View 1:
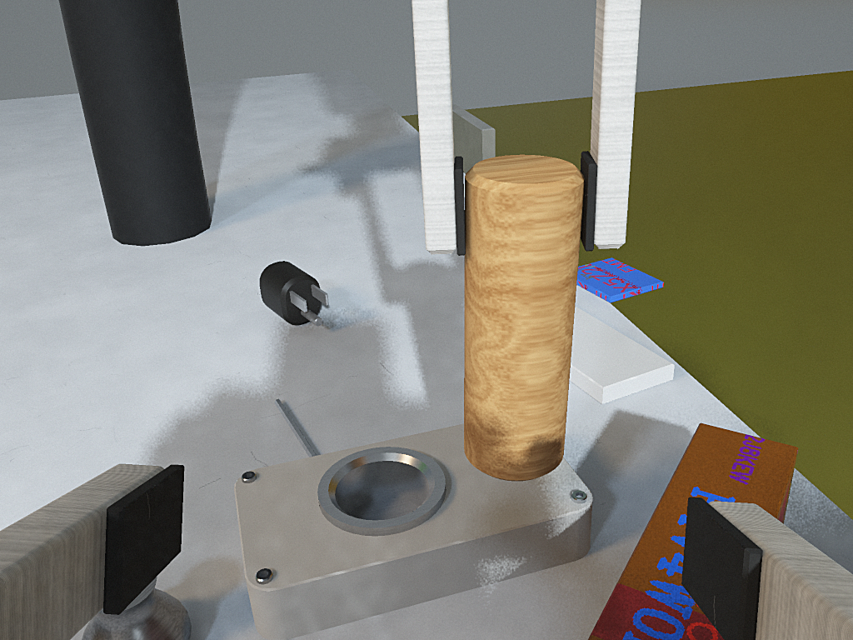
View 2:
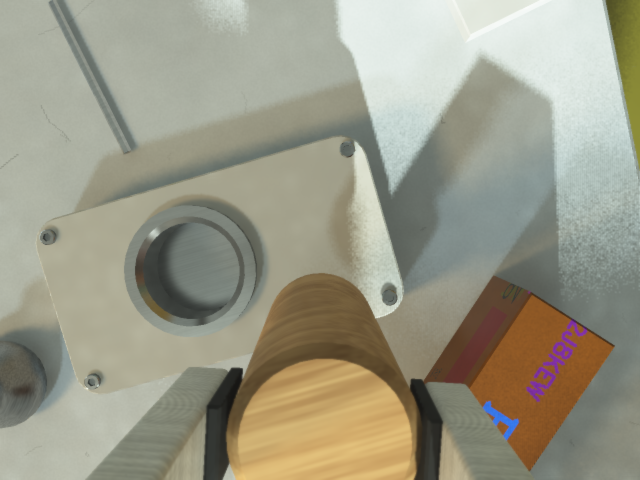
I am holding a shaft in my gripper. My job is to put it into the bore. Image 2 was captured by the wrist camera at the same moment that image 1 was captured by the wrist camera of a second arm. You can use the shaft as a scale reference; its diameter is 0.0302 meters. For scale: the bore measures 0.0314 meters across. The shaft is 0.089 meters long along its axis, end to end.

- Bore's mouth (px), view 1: (381,484)
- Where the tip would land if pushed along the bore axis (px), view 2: (321,312)
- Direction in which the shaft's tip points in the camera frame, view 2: [-0.01, -0.07, 1.00]

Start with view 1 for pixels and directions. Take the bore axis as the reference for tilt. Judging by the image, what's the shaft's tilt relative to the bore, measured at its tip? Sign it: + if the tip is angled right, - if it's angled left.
-1.9°
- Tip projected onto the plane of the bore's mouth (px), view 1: (513,503)
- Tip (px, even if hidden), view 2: (320,323)

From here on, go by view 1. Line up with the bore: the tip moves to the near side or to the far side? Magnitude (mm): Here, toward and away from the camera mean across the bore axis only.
Far side, 12.9 mm

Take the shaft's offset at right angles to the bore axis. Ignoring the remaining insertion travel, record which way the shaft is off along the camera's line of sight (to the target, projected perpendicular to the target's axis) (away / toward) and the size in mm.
Toward, 12.9 mm

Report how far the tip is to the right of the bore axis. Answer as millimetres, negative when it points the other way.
42.4
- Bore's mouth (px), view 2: (189,271)
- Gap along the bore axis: 19.2 mm
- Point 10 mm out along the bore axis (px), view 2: (182,275)
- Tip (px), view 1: (513,453)
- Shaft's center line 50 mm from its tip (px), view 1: (519,306)
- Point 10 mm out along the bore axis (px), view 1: (379,459)

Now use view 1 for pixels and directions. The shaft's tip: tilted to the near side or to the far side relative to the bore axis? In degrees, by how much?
Far side, 1.0 degrees
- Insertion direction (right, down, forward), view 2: [0.03, -0.05, 1.00]
